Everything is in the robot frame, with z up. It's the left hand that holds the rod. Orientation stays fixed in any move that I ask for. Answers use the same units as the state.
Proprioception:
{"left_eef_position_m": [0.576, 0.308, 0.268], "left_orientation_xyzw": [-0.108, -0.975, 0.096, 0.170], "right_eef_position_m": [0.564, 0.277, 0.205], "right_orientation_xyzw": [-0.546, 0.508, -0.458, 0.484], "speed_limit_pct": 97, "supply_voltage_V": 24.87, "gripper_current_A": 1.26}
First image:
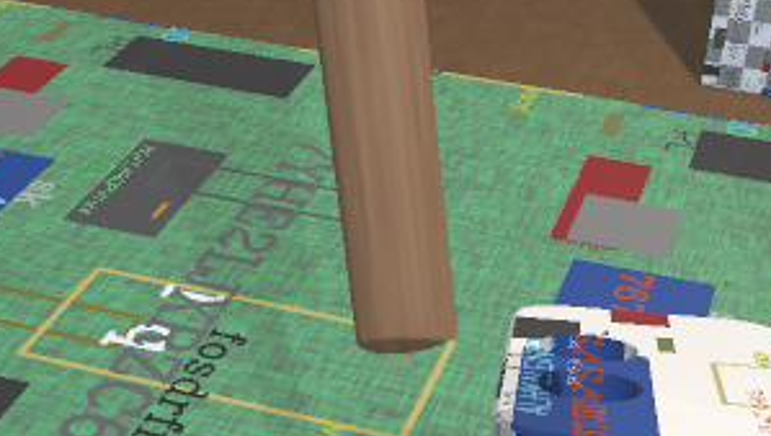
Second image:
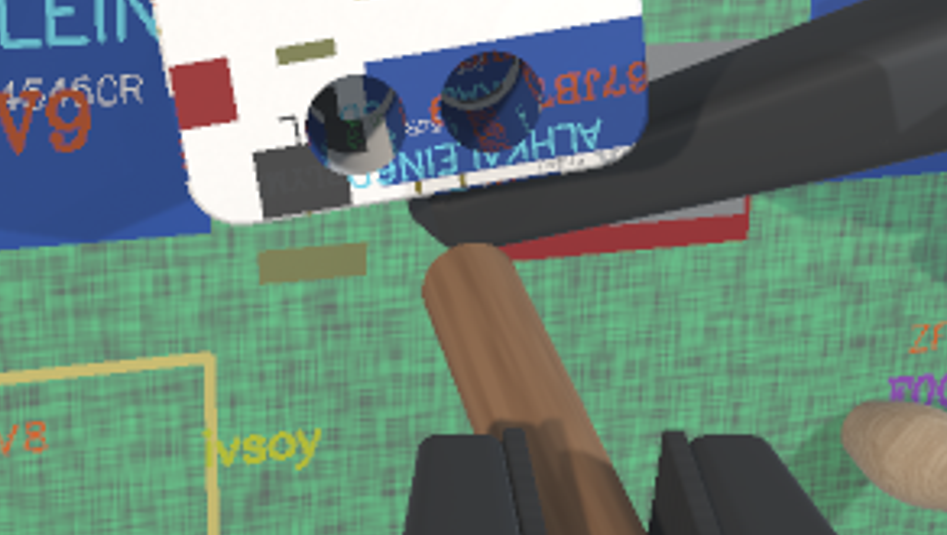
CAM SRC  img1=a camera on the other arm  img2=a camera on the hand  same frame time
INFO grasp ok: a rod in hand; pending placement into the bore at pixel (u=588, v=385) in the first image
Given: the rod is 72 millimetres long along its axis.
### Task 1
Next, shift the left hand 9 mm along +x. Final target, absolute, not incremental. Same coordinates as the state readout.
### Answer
[0.585, 0.308, 0.268]
